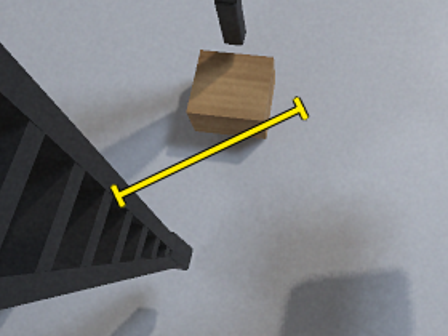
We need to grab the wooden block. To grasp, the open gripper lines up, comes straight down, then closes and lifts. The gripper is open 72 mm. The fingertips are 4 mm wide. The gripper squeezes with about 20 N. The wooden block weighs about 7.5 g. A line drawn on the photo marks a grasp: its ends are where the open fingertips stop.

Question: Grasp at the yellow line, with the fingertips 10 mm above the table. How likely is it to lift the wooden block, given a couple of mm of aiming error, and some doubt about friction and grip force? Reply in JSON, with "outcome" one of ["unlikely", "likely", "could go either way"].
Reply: {"outcome": "unlikely"}
